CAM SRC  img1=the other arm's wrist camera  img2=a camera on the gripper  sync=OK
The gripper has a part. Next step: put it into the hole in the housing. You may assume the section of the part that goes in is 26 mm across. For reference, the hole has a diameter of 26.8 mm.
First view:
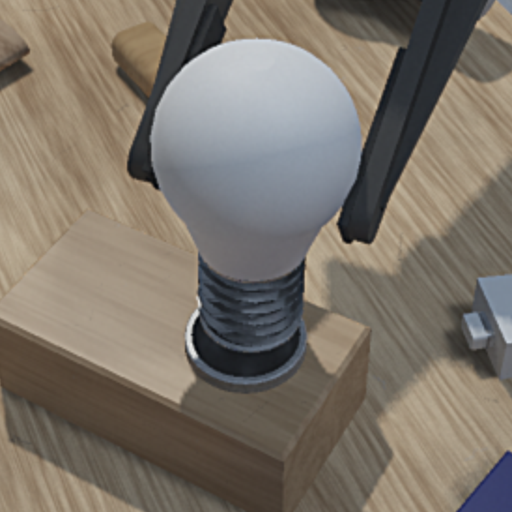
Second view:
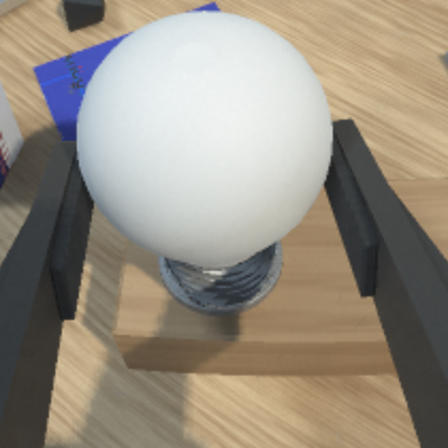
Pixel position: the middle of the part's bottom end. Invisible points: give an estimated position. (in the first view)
(249, 314)
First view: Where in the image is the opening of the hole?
(245, 333)
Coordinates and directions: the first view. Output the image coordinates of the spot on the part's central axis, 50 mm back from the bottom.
(255, 161)
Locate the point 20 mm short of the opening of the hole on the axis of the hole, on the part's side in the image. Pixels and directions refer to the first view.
(244, 278)
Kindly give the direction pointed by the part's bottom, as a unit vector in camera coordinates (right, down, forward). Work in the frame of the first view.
[-0.02, 0.72, 0.69]
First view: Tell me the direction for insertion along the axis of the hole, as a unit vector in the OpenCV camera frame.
[0.02, 0.72, 0.70]
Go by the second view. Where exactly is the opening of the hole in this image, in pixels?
(220, 253)
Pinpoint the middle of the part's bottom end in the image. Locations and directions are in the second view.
(222, 261)
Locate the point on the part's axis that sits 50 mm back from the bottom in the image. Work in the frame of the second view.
(206, 150)
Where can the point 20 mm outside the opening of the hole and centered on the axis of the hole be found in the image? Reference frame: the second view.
(217, 214)
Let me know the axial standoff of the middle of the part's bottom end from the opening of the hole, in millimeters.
3.0 mm
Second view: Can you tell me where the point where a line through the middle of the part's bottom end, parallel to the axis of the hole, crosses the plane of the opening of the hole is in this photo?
(222, 266)
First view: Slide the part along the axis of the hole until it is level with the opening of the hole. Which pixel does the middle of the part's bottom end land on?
(250, 322)
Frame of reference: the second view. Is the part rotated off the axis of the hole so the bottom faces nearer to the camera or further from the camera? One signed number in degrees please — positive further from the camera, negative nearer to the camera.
1.4
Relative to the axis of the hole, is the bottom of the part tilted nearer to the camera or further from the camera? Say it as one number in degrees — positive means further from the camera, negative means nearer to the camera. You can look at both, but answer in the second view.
1.4
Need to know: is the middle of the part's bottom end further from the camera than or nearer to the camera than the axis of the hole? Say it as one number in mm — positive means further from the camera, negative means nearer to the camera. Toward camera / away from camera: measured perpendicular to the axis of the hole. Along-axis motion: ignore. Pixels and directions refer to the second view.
-3.6
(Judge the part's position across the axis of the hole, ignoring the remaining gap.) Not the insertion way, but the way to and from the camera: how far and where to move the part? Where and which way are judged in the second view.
3.6 mm farther from the camera
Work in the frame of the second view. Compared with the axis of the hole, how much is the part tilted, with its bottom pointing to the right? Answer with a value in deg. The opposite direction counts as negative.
1.6
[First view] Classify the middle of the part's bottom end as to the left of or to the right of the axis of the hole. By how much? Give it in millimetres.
right, 1.1 mm
